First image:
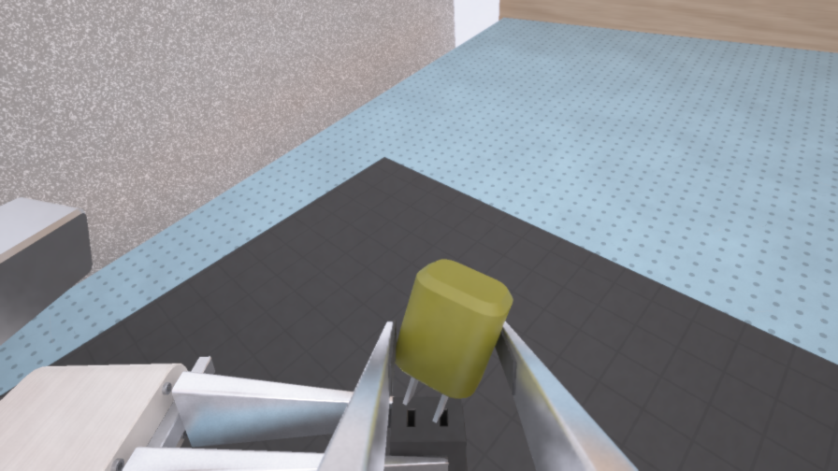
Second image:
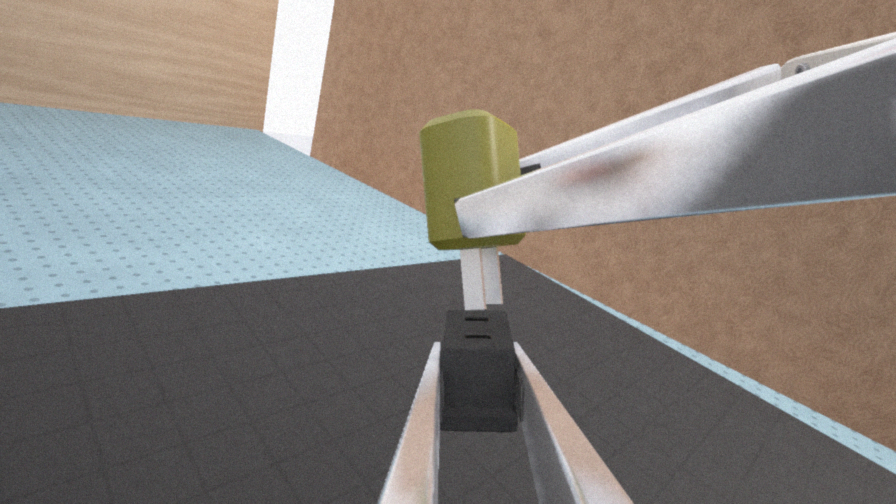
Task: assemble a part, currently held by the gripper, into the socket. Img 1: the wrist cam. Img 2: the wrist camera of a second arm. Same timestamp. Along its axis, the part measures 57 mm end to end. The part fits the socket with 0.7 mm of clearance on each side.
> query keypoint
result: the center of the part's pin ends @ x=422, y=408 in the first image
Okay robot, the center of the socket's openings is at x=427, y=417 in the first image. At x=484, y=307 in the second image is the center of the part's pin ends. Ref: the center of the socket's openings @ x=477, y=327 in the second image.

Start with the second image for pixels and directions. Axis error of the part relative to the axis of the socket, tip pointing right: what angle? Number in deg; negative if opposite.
6
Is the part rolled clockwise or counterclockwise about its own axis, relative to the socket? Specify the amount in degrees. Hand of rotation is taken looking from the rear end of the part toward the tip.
clockwise, 26°
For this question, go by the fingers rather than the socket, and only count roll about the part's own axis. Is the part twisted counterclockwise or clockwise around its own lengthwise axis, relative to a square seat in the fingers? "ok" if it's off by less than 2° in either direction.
clockwise
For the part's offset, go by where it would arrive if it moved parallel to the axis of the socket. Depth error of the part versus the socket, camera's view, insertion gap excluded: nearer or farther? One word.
nearer
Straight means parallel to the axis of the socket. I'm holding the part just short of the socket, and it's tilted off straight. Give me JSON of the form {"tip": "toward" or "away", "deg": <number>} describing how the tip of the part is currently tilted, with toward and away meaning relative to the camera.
{"tip": "toward", "deg": 16}
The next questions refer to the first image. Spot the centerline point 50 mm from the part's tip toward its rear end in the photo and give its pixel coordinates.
x=461, y=297
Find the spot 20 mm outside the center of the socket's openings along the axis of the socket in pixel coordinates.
x=427, y=380
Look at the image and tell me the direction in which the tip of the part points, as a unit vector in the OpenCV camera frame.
[-0.26, 0.90, 0.36]
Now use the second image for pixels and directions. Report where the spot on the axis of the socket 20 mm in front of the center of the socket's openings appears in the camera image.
x=478, y=266
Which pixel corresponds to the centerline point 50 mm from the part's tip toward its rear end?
x=470, y=146
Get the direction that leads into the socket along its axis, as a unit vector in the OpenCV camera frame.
[0.00, 0.97, 0.26]
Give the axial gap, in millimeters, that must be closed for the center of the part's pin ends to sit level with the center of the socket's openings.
7.4 mm
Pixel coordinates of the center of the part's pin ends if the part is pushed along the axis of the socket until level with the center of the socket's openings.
x=484, y=329
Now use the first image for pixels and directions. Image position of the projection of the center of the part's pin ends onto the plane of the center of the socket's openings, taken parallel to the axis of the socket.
x=422, y=421
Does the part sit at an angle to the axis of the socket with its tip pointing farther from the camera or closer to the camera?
closer
